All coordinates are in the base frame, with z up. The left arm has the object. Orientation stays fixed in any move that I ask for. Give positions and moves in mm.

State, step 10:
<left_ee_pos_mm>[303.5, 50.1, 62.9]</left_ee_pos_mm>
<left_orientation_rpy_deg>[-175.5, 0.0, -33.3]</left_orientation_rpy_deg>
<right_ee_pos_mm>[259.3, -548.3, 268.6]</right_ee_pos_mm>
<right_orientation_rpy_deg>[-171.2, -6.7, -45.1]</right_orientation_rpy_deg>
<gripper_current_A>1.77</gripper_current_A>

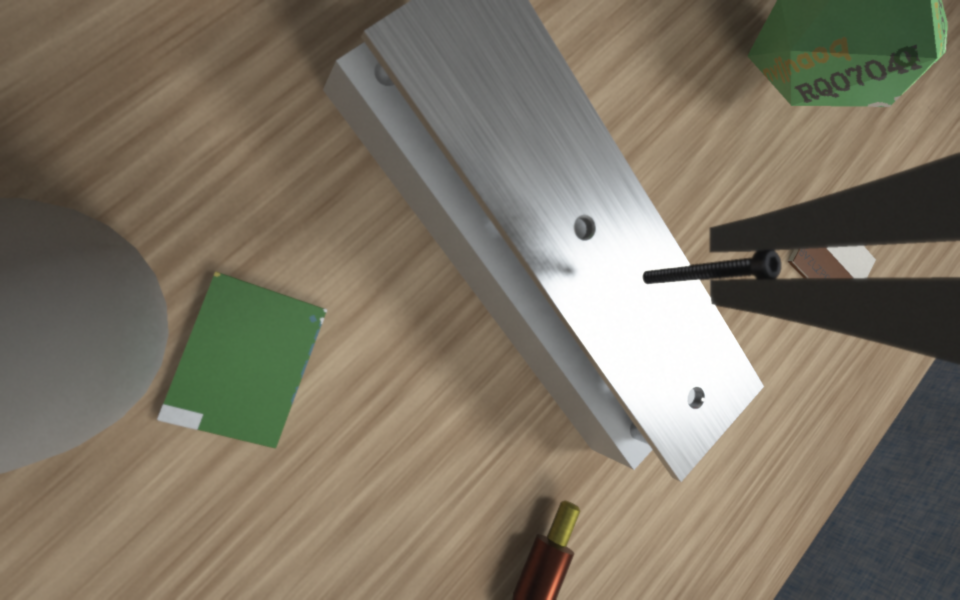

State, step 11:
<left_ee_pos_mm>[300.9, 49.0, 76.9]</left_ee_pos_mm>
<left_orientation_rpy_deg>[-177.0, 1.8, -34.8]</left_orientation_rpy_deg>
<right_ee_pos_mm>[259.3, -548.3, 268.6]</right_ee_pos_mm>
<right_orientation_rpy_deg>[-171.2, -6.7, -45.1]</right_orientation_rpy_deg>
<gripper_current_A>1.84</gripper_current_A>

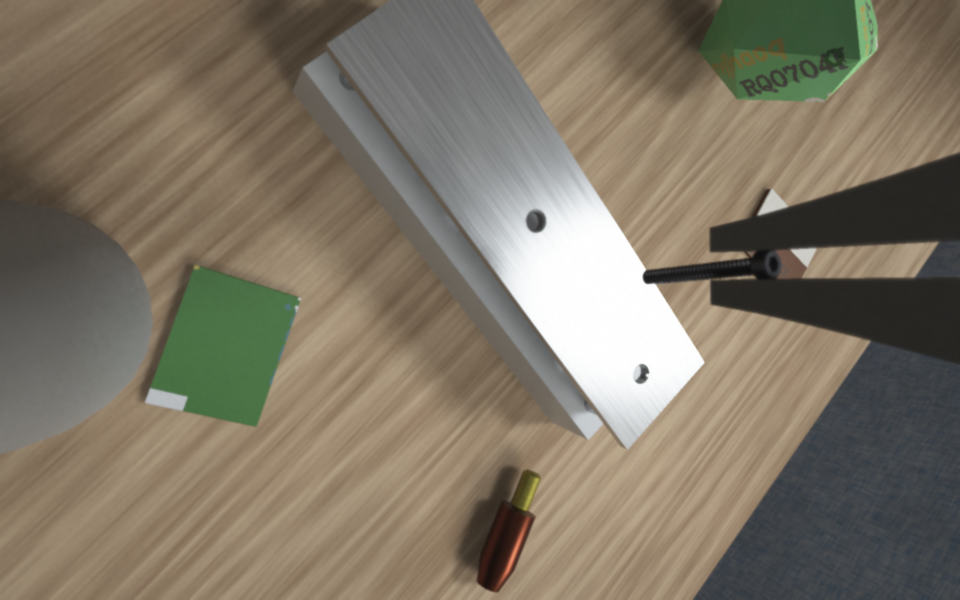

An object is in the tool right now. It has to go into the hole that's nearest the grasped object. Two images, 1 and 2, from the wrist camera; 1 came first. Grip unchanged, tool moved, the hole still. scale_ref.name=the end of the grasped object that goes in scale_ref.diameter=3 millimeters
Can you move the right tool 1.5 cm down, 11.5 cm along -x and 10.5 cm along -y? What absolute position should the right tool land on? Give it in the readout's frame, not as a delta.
[144.3, -653.3, 253.6]
